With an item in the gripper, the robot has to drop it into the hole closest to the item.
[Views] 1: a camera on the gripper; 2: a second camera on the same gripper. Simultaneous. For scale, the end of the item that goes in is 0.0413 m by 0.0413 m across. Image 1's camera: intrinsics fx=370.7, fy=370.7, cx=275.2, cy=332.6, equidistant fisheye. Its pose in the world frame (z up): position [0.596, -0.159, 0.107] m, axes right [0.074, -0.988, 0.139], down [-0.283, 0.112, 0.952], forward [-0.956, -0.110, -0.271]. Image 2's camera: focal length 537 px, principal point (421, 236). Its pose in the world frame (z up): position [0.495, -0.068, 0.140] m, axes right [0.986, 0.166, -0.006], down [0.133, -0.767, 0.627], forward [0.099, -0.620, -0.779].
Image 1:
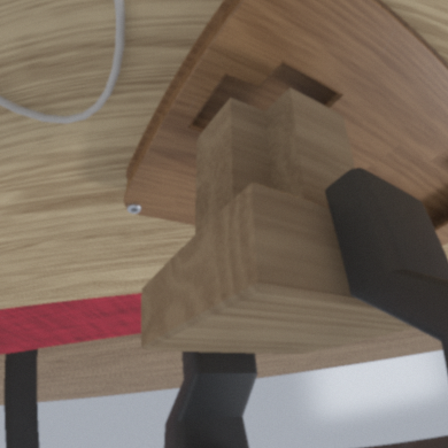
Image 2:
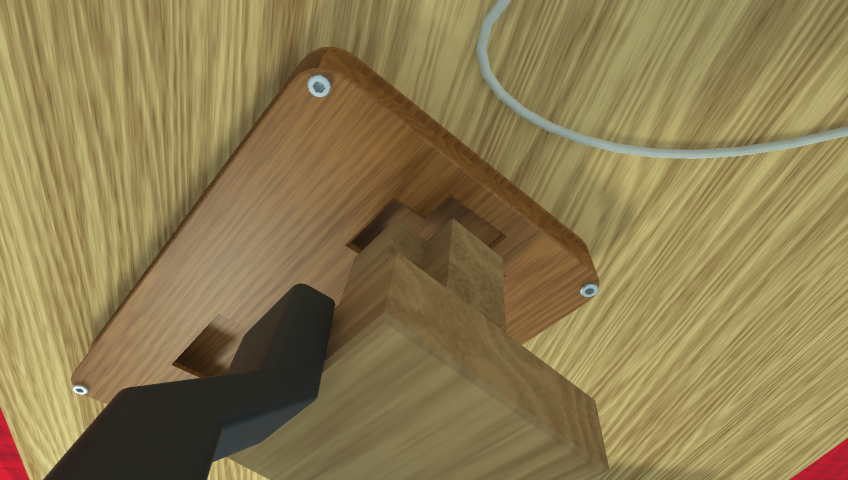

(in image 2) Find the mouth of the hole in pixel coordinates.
(427, 260)
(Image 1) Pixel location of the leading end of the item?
(272, 141)
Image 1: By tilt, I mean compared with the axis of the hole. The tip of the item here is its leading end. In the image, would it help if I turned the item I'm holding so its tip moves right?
No
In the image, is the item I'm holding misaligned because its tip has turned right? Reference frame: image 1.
Yes
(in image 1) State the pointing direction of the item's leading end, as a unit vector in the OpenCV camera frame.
[-0.07, -0.98, 0.18]
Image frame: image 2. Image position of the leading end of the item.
(429, 278)
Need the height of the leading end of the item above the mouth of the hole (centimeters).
0.79 cm
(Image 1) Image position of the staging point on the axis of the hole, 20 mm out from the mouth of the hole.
(278, 170)
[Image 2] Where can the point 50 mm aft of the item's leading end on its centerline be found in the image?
(409, 422)
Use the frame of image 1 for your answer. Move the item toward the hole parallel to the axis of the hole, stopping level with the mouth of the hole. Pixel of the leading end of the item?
(269, 124)
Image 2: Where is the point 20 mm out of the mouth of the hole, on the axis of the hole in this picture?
(427, 308)
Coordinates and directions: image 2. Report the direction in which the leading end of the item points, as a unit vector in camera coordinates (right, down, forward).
[0.10, -0.57, 0.82]
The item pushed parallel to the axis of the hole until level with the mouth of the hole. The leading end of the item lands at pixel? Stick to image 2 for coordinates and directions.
(428, 261)
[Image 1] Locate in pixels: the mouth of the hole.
(269, 125)
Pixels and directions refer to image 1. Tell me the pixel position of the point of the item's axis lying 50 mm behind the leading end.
(287, 296)
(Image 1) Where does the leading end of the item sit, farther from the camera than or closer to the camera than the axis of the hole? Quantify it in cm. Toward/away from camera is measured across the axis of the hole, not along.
closer, 0.05 cm
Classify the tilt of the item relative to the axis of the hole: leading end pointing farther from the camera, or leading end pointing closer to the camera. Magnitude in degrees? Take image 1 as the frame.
closer, 5 deg
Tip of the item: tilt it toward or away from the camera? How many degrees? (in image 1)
Away, 5°
